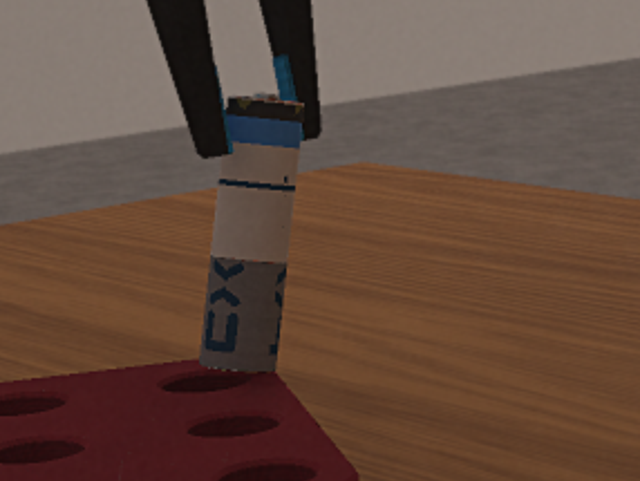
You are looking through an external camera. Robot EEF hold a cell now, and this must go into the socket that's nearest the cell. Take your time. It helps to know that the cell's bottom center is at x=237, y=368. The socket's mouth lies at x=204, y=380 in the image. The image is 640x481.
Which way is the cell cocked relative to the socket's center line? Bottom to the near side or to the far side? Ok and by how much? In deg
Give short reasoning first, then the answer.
If it were straight, the cell would be seen about 77° from end-on
It's seen about 85° from end-on
Its tail end leans 85 - 77 = 8° to the far side, so its bottom points to the near side
Answer: near side, 8°
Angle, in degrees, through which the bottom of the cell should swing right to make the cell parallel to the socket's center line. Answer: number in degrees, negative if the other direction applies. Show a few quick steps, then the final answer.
Bottom at x=237, y=368
50 mm back along its center line: x=259, y=161
If it were straight, that would be at x=223, y=162
The difference has a component of 36.8 px right
At about 4.26 px/mm, that's 36.8 / 4.26 = 8.6 mm
Its tail end leans asin(8.6 / 50) = 10° that way, so its bottom points left
Answer: 10
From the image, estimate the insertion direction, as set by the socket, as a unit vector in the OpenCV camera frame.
[0.04, 0.99, 0.14]
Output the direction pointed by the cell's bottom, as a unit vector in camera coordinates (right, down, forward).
[-0.10, 0.99, -0.03]
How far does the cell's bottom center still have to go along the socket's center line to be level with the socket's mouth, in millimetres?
2.9 mm
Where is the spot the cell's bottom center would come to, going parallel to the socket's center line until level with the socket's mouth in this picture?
x=238, y=379
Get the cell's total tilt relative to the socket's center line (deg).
13°
